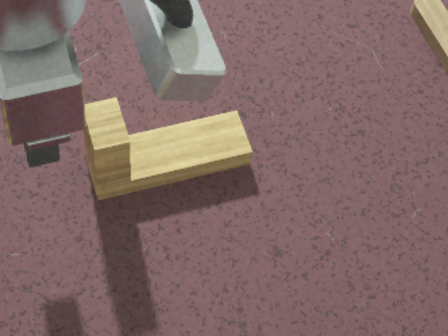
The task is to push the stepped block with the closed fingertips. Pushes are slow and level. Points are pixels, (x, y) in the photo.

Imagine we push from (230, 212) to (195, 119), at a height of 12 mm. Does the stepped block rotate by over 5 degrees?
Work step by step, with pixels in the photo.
In the photo, it goes mostly up.
The center of mass is at (144, 150). Projected to the push's height, it's at (144, 156).
The push's line passes right of the center of mass.
Pushing up, right of the center of mass, turns it counterclockwise.
Answer: Yes
